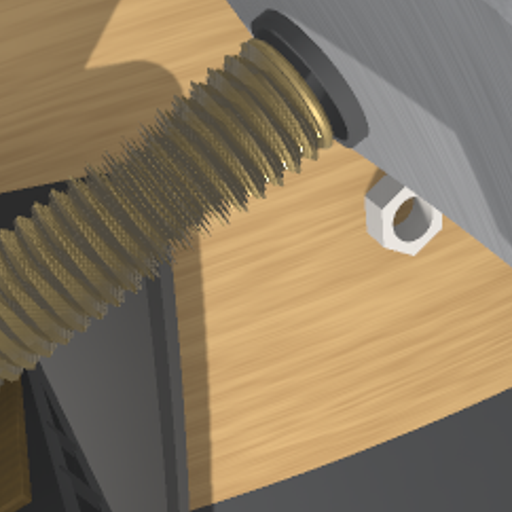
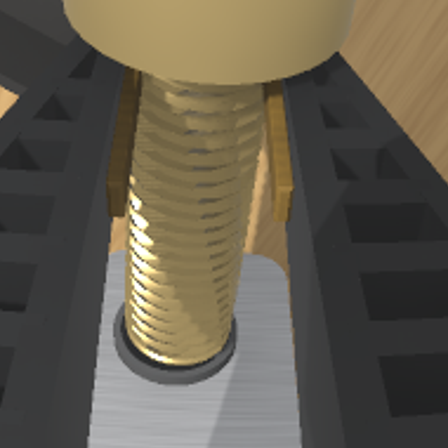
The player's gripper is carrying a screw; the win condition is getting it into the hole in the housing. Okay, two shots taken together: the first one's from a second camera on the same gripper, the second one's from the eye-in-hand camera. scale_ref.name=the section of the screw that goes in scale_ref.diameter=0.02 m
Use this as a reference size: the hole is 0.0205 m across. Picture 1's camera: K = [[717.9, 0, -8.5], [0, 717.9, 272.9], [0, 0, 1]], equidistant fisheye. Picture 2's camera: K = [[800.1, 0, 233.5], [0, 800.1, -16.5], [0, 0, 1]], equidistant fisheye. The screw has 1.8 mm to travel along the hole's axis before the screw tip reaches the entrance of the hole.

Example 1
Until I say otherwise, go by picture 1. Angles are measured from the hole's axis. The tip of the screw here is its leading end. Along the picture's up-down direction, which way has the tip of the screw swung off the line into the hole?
Downward

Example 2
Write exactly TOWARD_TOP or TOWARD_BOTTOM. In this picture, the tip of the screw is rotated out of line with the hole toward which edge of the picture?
TOWARD_BOTTOM

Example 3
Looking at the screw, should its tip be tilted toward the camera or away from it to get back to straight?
toward

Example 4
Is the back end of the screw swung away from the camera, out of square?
No
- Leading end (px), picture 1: (293,90)
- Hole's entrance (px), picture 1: (302,84)
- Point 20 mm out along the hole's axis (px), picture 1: (197,169)
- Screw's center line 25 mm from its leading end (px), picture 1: (157,194)
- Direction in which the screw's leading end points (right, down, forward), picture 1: [0.77, -0.59, -0.26]
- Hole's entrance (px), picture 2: (175,327)
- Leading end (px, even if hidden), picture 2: (177,324)
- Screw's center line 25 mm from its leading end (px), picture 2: (185,235)
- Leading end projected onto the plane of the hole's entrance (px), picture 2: (177,330)
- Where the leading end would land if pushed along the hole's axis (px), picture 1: (302,83)
